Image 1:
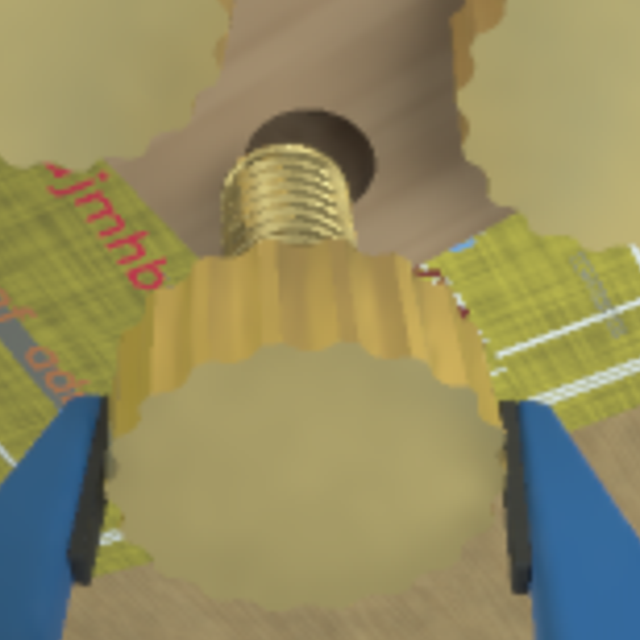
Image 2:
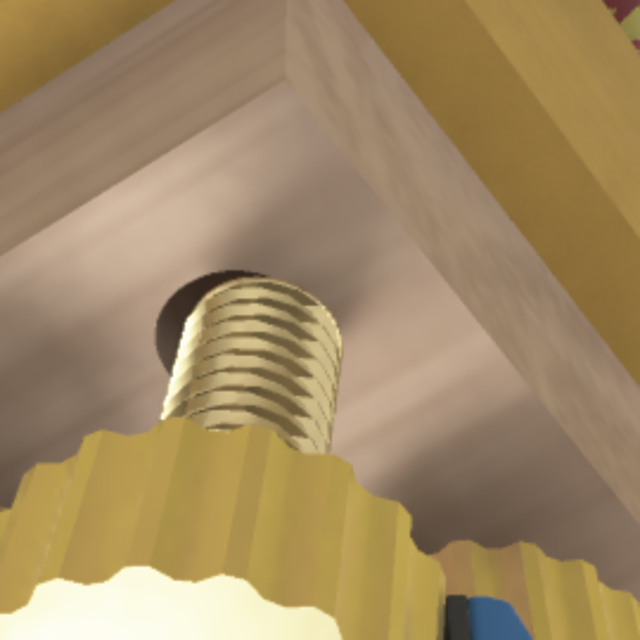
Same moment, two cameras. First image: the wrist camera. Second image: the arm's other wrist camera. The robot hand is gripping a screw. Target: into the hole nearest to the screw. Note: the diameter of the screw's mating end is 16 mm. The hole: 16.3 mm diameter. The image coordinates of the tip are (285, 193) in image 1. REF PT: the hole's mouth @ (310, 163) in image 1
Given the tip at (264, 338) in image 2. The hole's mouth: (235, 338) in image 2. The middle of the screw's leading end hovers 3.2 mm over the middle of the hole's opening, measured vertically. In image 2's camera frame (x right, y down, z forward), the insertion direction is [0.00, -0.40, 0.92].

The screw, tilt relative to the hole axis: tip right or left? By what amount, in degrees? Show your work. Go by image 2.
Tip at (264, 338)
30 mm back along its center line: (221, 563)
If it were straight, that would be at (257, 560)
The difference has a component of 36.6 px left
At about 12.06 px/mm, that's 36.6 / 12.06 = 3.0 mm
Its tail end leans asin(3.0 / 30) = 6° that way, so its tip points right
So: right, 6 deg

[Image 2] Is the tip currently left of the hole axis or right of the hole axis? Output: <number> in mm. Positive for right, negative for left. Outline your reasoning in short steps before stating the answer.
Tip at (264, 338), hole at (235, 338)
Gap along the axis ≈ 3.2 mm
Pushed straight in, it lands at (265, 319)
Its miss has a component of 28.5 px right
Scale that way ≈ 9.95 px/mm
Offset = 28.5 / 9.95 = 2.9 mm
So: 2.9

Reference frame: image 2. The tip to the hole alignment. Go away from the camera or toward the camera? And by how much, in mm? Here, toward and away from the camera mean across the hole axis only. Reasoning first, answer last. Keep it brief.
Image 2: tip at (264, 338), hole at (235, 338)
Image 1: tip at (285, 193), hole at (310, 163)
Let g be the gap along the axis, d the offset away from image 2's camera, and s the offset to the right in image 2
s ≈ 2.9 mm
In image 2 it looks -0.1 mm out along the axis: 0.6 g + 0.8 d - 0.01 s = -0.1
In image 1 it looks 3.9 mm out along the axis: 0.57 g - 0.82 d + 0.04 s = 3.9
Solving: g = 3.1 mm, d = -2.4 mm
So: away, 2.4 mm
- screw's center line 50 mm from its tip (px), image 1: (308, 488)
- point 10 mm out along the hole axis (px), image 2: (232, 402)
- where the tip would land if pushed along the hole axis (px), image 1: (286, 178)

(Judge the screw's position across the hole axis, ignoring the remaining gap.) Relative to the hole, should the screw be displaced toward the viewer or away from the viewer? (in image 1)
Toward the viewer

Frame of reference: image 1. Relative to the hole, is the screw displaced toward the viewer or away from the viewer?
Away from the viewer

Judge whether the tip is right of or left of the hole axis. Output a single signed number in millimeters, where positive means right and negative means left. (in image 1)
-2.7

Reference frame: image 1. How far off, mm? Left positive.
2.7 mm
